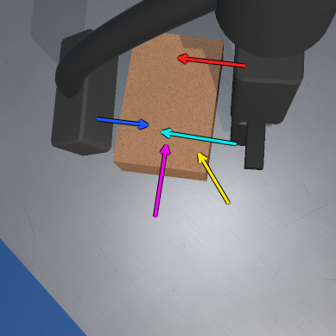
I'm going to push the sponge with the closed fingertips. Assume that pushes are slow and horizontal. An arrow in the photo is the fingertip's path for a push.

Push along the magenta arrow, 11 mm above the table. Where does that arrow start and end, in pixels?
From [155, 215] to [166, 146]

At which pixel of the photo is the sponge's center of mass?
[171, 106]

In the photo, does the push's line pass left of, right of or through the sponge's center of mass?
Through it

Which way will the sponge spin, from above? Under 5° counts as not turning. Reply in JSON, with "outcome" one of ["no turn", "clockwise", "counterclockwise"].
{"outcome": "no turn"}
